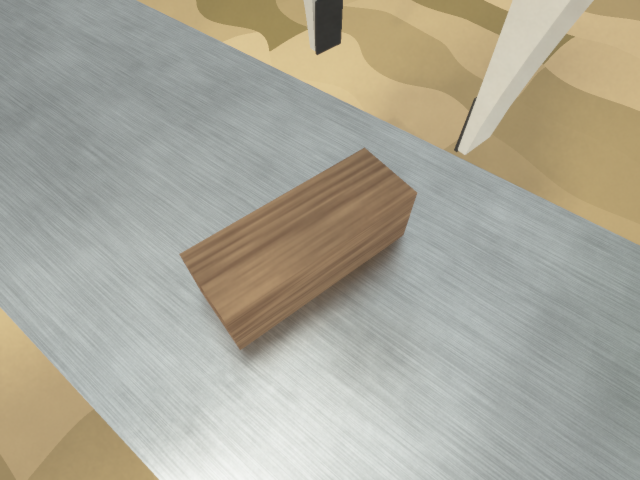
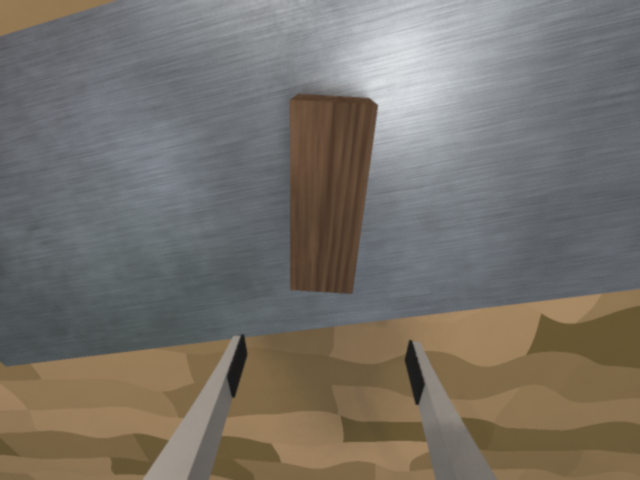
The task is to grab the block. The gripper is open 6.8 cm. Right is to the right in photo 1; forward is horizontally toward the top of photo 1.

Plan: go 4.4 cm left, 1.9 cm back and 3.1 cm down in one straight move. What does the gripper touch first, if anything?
Nothing
